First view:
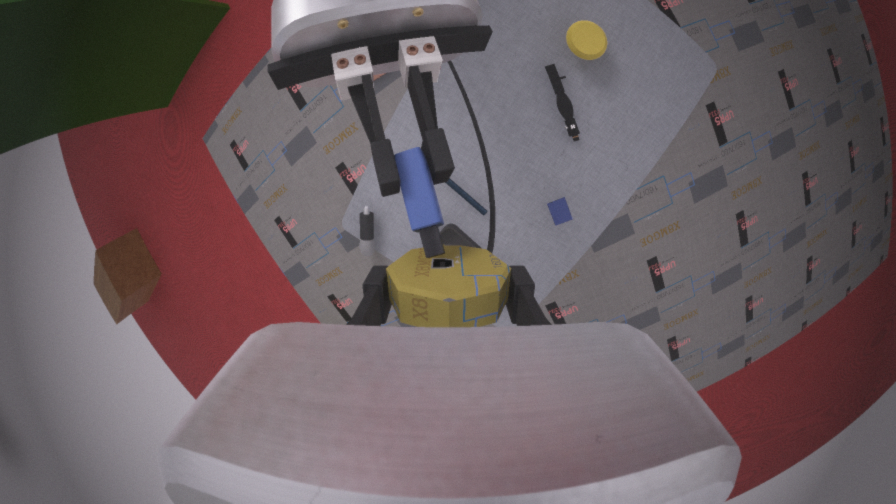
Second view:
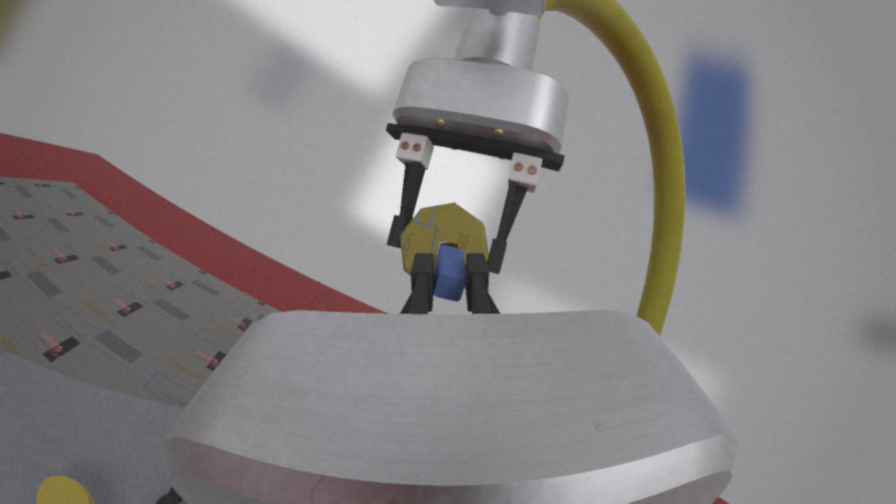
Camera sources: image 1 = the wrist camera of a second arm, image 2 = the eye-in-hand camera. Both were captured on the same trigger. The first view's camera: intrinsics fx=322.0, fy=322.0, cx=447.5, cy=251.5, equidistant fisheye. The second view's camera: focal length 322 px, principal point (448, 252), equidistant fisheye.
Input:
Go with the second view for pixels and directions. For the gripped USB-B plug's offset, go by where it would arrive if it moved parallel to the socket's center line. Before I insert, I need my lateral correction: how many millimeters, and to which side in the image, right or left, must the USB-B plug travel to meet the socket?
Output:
2.8 mm, left

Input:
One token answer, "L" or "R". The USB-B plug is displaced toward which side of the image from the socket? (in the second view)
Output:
R

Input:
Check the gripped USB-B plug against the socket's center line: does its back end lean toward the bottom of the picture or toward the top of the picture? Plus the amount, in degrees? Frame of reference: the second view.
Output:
27° down

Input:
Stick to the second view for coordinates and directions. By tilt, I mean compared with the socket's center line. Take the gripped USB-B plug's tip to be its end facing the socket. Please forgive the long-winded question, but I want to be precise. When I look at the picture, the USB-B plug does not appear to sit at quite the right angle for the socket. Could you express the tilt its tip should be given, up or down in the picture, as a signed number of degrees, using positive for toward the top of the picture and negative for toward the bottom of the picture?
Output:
-27°

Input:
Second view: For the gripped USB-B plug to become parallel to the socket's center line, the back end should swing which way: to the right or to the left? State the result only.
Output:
Left

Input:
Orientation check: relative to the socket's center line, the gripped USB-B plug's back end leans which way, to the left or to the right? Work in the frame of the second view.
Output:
Right
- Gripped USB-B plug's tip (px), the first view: (436, 255)
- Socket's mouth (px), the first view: (442, 263)
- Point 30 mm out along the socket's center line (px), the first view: (442, 192)
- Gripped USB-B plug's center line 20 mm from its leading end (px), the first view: (423, 209)
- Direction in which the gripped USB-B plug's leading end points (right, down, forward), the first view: [0.26, 0.96, -0.03]
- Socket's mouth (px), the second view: (445, 250)
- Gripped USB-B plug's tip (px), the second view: (449, 249)
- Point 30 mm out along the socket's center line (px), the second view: (434, 244)
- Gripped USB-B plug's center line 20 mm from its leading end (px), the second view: (449, 263)
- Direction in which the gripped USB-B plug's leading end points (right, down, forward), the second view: [0.00, -0.37, 0.93]
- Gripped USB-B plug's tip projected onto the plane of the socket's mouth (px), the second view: (450, 249)
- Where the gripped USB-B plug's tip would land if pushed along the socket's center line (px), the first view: (436, 264)
